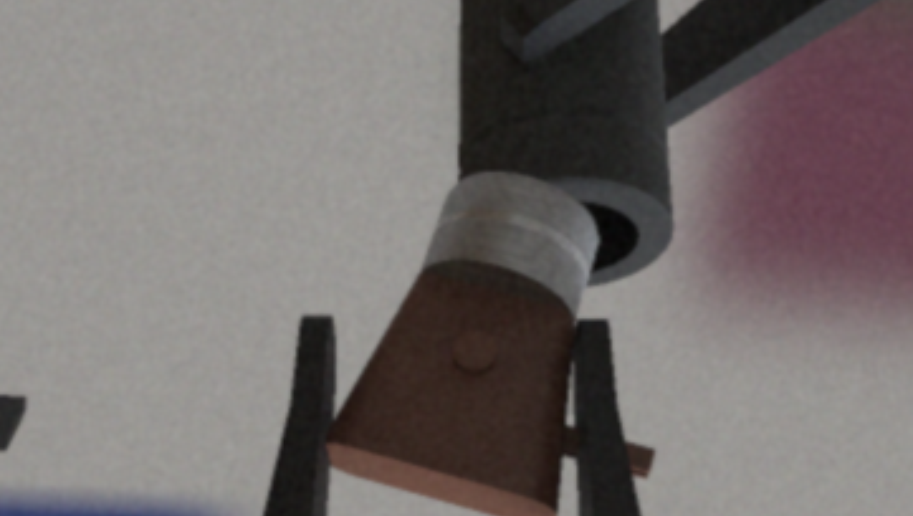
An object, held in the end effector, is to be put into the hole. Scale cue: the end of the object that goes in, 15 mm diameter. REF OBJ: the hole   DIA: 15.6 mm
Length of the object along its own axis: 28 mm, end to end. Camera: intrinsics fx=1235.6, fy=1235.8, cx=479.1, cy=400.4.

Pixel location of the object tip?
[522, 217]
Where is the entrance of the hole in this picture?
[565, 240]
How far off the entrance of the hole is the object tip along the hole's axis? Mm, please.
4.4 mm
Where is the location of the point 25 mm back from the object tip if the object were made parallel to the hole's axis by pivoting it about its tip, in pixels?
[526, 465]
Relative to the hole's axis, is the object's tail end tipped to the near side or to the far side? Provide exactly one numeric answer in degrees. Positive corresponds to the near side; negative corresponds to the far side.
1
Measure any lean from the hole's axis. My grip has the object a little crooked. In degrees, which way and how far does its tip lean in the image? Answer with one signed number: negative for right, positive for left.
-16°
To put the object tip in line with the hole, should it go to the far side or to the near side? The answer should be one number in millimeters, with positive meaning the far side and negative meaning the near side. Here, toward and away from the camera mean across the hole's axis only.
12.0
